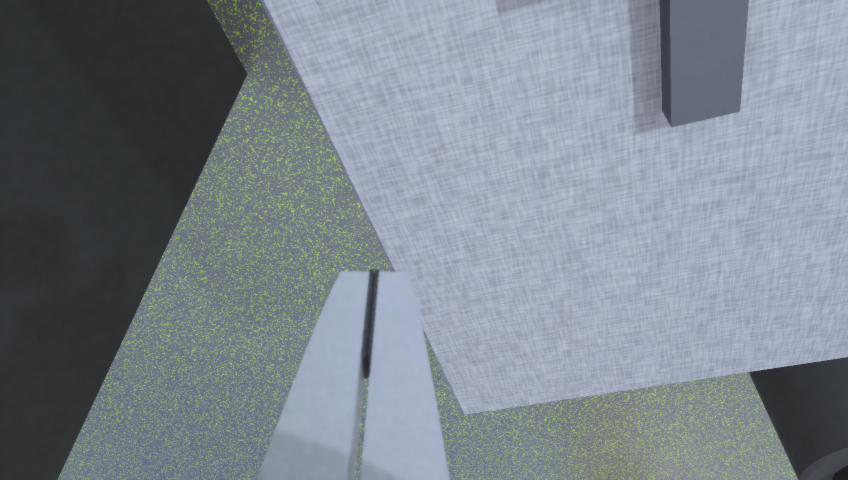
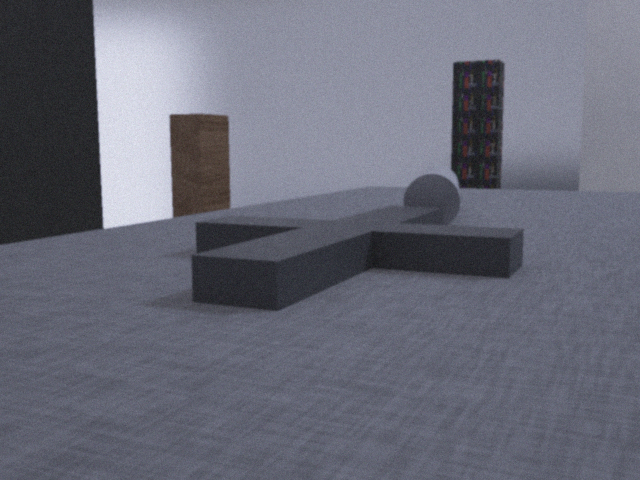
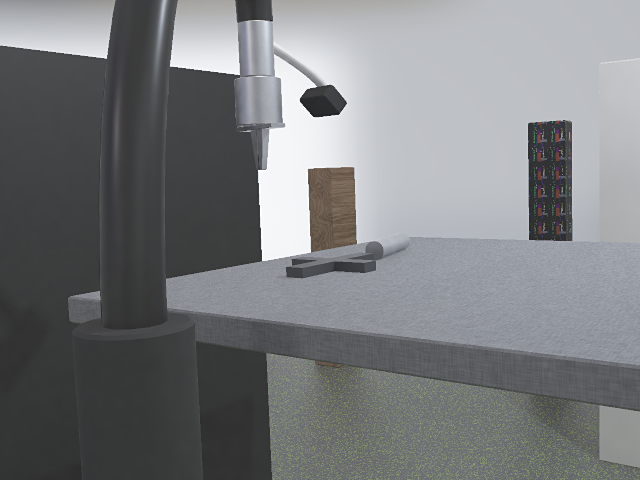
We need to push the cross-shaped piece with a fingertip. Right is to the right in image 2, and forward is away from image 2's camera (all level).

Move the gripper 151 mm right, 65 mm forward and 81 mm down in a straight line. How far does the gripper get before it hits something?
All the way
